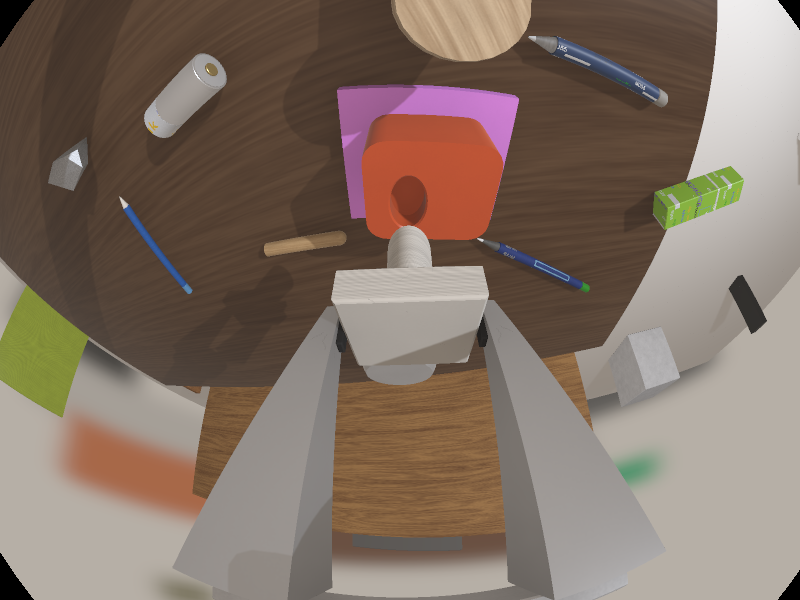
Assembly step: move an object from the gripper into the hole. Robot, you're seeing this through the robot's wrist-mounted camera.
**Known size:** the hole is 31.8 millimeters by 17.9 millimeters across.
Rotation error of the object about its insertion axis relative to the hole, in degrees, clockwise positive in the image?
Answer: -3
